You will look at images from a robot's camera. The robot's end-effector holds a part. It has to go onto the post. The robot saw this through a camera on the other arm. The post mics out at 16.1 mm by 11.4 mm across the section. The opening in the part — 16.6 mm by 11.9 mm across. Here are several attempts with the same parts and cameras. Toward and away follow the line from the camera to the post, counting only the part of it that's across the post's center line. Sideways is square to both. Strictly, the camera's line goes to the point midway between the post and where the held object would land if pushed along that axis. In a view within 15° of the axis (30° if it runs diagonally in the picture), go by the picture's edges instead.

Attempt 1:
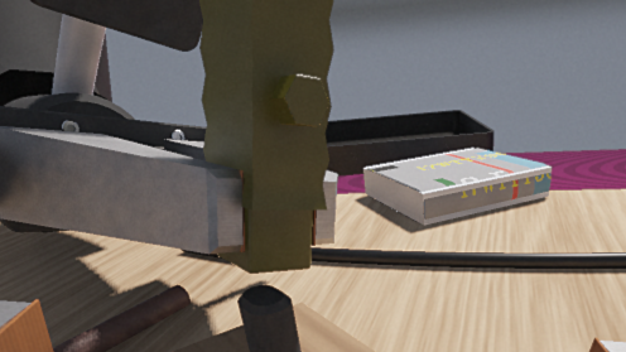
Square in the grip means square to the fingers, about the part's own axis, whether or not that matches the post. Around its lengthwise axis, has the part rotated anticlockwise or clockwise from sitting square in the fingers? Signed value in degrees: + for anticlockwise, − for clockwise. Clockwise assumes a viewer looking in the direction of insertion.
-7
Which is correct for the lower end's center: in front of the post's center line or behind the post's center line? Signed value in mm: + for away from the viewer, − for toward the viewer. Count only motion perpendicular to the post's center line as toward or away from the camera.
0.4
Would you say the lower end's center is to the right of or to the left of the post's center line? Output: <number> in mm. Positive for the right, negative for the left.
1.6
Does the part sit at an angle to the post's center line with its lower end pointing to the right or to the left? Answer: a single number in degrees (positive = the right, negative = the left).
-12

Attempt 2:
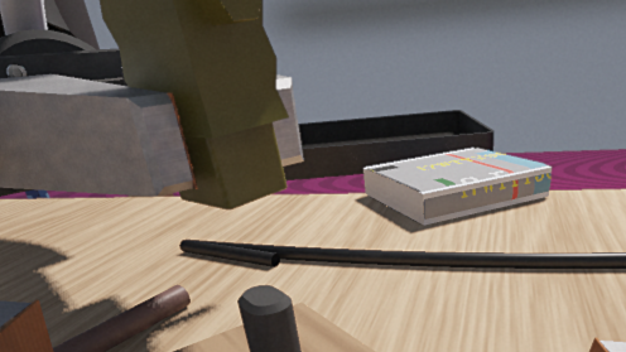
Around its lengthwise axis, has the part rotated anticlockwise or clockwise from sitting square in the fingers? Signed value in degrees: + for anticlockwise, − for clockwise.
5
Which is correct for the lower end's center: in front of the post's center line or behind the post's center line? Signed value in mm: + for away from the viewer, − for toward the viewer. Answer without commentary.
-0.7
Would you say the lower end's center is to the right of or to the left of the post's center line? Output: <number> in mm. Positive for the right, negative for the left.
-1.5
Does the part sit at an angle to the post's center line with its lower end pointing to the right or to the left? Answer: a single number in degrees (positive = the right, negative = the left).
3

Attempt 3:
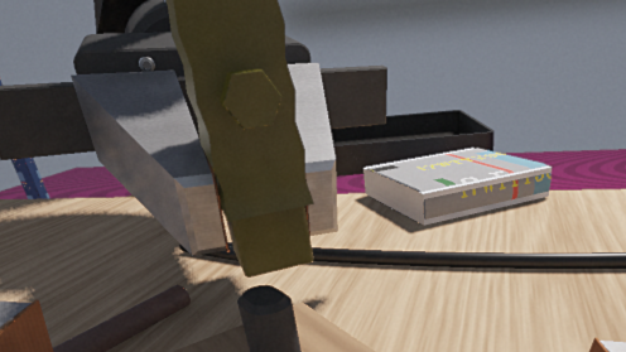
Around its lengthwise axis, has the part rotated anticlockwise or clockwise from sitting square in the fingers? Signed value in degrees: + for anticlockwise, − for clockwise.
0
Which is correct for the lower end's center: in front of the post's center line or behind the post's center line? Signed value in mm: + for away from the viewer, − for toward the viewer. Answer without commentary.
-1.5
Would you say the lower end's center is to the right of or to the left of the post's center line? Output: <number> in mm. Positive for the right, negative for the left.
4.0
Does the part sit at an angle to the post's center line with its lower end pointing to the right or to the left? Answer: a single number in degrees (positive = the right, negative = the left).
1

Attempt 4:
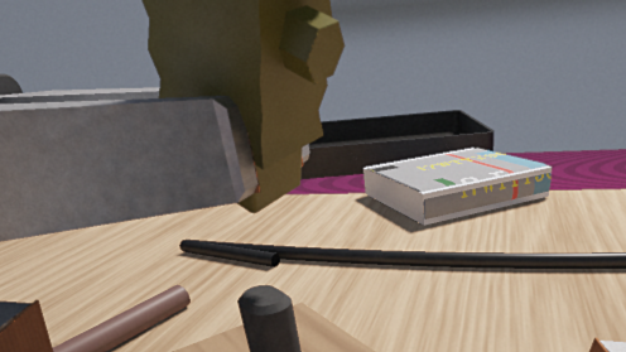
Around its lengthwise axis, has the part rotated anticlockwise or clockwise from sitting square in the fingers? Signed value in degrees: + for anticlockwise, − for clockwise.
-19
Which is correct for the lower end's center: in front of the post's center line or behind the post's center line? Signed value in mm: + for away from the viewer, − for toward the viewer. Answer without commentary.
2.7
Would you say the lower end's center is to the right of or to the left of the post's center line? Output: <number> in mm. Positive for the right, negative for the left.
1.6
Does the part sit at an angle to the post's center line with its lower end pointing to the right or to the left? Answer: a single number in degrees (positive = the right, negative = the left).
-7

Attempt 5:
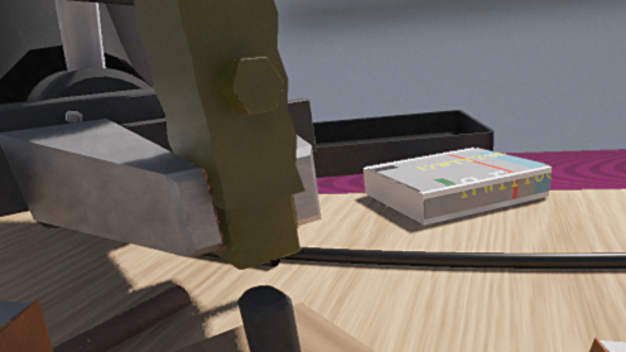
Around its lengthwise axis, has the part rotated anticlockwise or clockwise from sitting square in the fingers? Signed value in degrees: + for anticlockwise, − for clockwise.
0
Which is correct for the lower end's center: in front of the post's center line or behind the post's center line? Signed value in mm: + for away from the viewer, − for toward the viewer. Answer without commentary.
0.0
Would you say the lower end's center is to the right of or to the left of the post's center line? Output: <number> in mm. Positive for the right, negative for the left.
0.0
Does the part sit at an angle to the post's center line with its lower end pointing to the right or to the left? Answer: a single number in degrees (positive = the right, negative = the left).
0

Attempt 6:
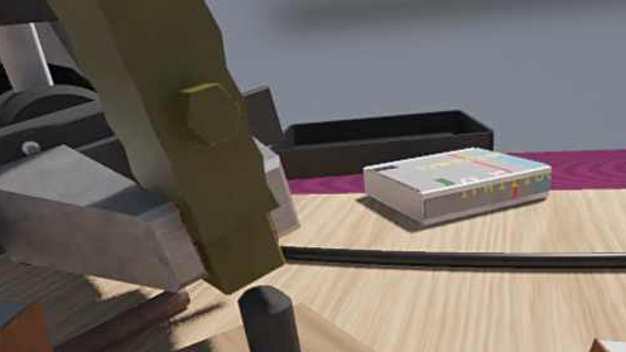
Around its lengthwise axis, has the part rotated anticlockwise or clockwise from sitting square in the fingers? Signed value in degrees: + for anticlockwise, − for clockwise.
0
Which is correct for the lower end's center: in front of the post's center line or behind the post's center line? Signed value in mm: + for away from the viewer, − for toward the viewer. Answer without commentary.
-2.0
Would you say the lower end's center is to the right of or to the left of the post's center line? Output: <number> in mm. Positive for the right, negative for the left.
-4.4
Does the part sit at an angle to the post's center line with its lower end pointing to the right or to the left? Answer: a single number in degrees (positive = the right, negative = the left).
8

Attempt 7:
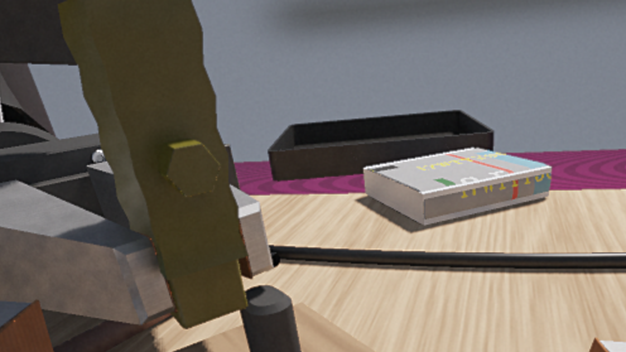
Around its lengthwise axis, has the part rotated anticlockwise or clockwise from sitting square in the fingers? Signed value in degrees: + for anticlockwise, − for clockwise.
-11
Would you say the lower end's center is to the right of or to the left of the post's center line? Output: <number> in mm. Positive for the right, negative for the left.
-14.3
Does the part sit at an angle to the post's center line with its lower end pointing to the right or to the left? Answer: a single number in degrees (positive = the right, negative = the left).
-1

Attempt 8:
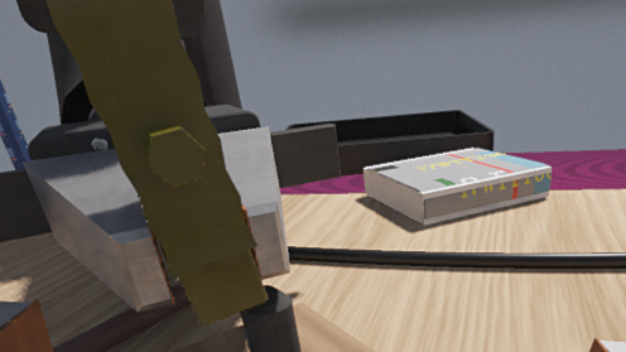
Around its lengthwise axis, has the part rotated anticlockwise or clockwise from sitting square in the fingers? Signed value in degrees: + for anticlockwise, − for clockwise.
1
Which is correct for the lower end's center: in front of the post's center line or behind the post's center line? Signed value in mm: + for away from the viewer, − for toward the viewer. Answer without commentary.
-3.0
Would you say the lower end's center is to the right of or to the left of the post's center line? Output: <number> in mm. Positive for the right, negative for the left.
-8.4
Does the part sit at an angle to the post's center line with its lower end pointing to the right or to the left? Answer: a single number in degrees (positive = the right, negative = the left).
7
